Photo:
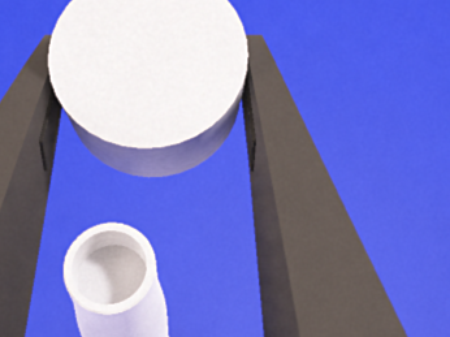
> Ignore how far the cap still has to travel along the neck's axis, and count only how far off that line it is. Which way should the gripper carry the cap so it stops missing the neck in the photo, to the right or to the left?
It should carry it to the left.

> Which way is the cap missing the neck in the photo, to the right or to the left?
It's missing it to the right.

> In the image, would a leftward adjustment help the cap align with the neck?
Yes

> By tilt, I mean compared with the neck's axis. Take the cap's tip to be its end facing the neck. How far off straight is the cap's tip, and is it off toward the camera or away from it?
11°, away from the camera

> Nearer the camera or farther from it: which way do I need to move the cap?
Nearer the camera.

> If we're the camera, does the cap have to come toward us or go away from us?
toward us

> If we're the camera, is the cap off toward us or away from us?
away from us

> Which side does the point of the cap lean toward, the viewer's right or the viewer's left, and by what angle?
The viewer's right, 3°

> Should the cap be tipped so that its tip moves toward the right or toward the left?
Its tip should move toward the left.

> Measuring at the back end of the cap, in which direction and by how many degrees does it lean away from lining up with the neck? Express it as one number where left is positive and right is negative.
+3°
